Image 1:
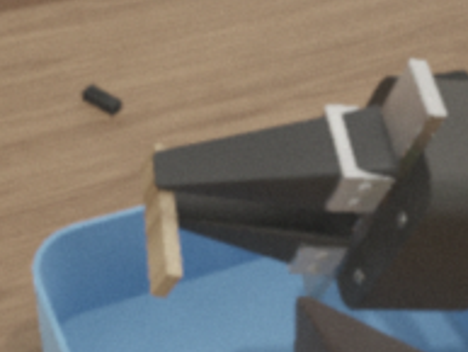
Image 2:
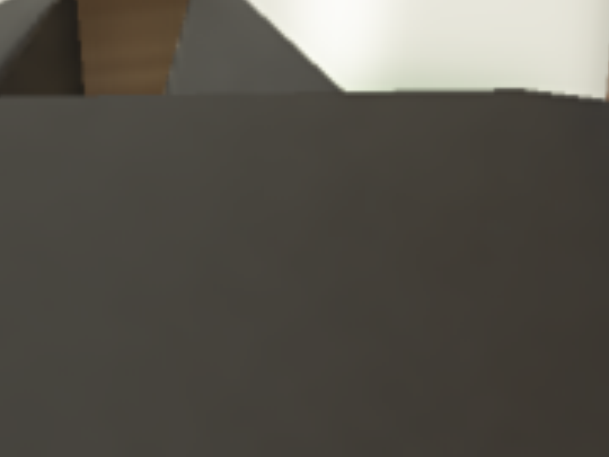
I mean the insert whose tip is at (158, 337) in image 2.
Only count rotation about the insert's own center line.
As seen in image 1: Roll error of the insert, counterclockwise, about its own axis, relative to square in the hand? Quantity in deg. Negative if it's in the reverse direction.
-12
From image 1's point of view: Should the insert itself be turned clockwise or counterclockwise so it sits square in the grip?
Counterclockwise
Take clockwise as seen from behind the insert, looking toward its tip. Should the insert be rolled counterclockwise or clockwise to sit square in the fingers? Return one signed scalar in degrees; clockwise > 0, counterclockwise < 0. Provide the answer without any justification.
12
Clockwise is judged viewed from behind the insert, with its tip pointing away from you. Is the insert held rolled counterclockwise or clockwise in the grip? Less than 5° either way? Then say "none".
Counterclockwise
